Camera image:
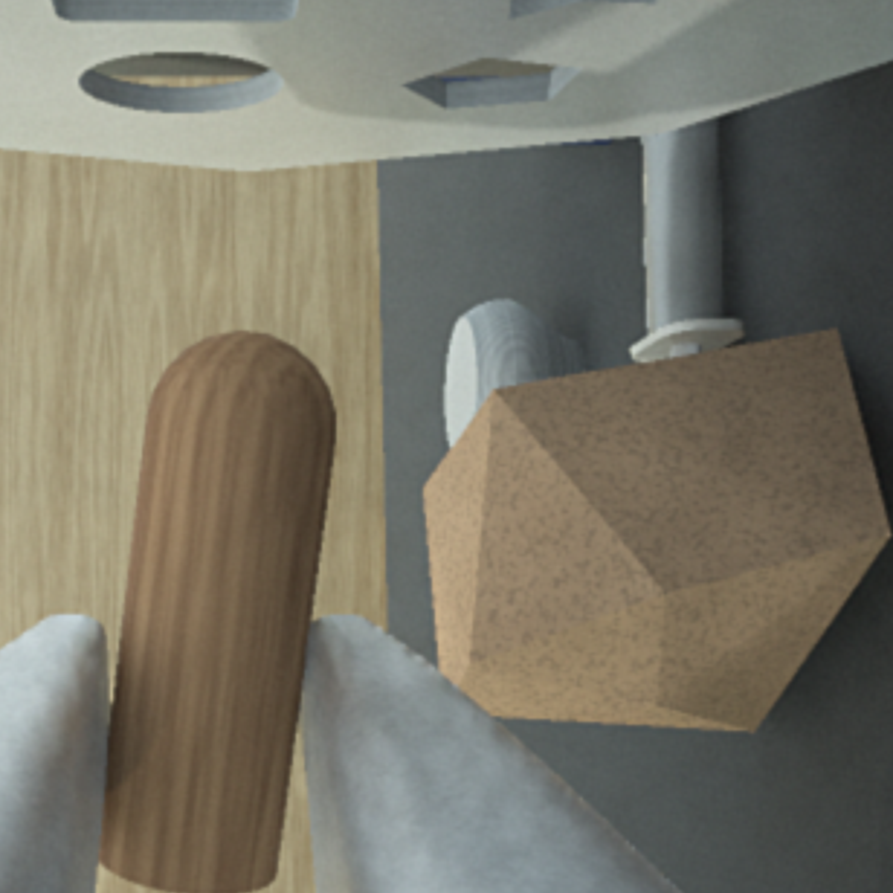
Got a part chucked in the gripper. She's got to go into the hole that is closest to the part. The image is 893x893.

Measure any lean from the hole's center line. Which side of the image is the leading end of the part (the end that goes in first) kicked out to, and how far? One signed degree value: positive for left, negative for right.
-7°

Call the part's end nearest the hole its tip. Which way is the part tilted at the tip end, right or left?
Right

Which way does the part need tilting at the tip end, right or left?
Left

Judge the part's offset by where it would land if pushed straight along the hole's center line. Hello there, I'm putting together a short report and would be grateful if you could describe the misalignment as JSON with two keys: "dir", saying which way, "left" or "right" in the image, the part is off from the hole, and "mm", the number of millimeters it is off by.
{"dir": "right", "mm": 7}

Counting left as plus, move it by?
7 mm

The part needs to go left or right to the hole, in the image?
Left
